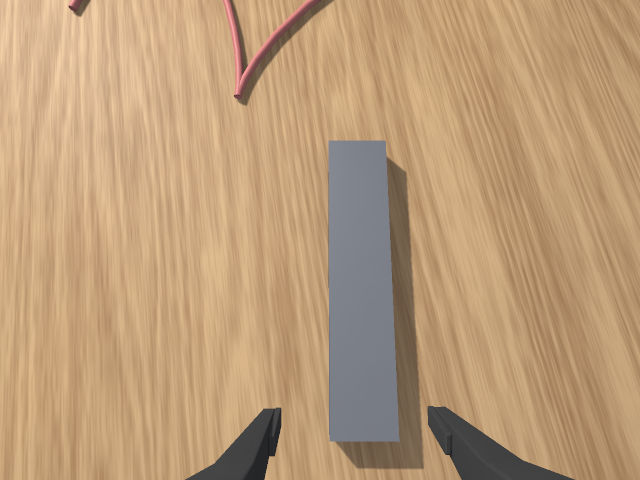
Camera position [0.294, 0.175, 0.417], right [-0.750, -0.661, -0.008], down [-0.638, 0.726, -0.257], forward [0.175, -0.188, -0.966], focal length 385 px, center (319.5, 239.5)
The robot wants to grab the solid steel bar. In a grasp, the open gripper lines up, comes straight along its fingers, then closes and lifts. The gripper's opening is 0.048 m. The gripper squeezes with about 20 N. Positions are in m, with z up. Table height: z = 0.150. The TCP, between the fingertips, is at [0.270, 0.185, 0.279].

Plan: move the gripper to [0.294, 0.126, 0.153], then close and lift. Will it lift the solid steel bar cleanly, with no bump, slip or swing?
No.

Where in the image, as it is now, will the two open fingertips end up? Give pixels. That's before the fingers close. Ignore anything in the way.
[334, 287] and [404, 286]

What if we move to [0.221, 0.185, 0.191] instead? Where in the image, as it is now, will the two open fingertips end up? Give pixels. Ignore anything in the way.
[367, 453] and [458, 452]

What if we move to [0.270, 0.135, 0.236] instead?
[364, 311] and [469, 310]

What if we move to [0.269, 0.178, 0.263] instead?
[301, 396] and [431, 395]

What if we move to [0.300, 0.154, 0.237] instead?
[289, 299] and [392, 297]
